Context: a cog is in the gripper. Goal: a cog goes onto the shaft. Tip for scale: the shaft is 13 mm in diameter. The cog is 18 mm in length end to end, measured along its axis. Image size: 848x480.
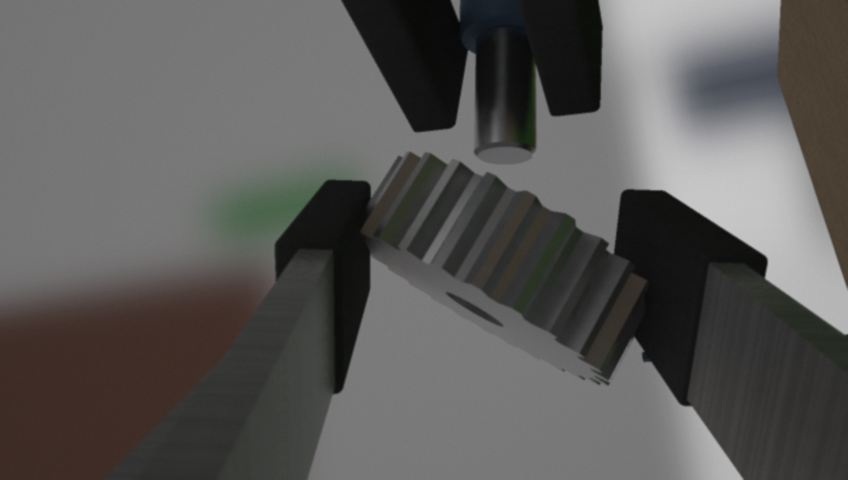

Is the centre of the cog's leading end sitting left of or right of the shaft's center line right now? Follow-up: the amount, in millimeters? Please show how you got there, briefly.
Leading end at (517, 234), shaft at (505, 156)
Gap along the axis ≈ 16.6 mm
Pushed straight on, it lands at (517, 156)
Its miss has a component of 13.0 px right
Scale that way ≈ 4.87 px/mm
Offset = 13.0 / 4.87 = 2.7 mm
Answer: Right, 2.7 mm

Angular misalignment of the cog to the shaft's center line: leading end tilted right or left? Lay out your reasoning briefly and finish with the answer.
Leading end at (517, 234)
10 mm back along its center line: (493, 277)
If it were straight, that would be at (517, 284)
The difference has a component of 24.4 px left
At about 5.06 px/mm, that's 24.4 / 5.06 = 4.8 mm
Its tail end leans asin(4.8 / 10) = 29° that way, so its leading end points right
Answer: Right

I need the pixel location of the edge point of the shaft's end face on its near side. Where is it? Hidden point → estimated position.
(504, 146)

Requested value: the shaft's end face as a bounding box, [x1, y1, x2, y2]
[477, 147, 532, 164]

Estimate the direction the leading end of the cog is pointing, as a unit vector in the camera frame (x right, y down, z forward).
[0.51, -0.84, 0.16]

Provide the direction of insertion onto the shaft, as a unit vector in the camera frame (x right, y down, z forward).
[0.03, -0.98, 0.20]

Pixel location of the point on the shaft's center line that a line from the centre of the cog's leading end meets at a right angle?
(504, 234)

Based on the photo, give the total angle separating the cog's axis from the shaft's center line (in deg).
29°
